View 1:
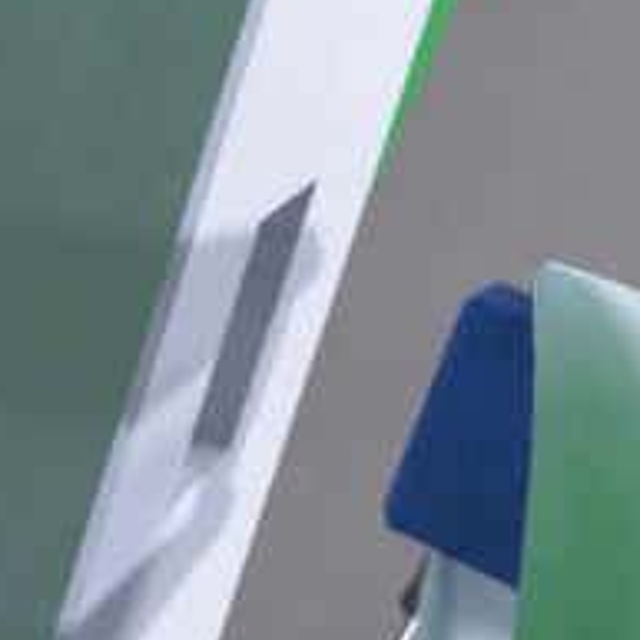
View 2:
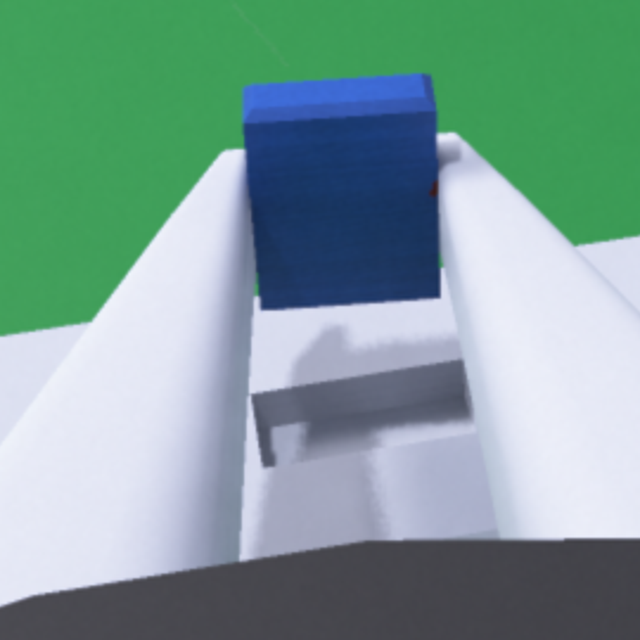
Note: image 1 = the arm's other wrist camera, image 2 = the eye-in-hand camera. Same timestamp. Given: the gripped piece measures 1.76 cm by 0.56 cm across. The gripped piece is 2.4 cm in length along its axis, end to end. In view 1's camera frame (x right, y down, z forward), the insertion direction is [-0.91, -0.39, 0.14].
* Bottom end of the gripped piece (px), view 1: [431, 397]
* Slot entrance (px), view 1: [244, 342]
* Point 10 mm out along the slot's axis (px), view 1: [374, 401]
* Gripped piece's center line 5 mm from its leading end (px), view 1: [496, 428]
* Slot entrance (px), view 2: [366, 411]
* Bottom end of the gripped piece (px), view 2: [349, 292]
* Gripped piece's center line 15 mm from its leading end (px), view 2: [342, 172]
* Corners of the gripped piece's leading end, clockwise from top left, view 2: [270, 285], [427, 274], [430, 299], [270, 311]
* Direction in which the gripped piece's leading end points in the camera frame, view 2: [0.03, 0.85, 0.52]
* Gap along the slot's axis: 13.0 mm
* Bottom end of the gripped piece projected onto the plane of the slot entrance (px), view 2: [357, 389]
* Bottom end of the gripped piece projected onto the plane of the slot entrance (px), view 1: [263, 321]
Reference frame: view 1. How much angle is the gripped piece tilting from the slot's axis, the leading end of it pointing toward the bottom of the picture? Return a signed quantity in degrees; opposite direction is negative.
-1
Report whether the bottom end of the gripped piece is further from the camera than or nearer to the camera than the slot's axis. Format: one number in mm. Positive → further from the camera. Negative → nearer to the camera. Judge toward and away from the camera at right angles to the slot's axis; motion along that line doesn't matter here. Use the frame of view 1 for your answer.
2.7
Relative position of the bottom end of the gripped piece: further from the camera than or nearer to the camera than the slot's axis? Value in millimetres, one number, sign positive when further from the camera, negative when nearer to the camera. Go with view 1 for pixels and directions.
2.7
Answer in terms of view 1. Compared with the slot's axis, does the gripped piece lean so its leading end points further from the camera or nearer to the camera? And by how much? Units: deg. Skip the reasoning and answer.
1° further
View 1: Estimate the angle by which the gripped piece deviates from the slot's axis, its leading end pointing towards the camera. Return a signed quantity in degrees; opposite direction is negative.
-1
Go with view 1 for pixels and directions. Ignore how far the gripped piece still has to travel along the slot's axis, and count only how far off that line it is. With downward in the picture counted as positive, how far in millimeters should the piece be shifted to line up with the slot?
+1.8 mm
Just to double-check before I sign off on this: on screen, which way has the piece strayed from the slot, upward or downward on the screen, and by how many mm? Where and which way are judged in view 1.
Upward, 1.8 mm
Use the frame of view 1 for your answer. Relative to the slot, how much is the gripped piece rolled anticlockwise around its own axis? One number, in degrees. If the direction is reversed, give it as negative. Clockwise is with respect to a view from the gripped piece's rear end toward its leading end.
-7
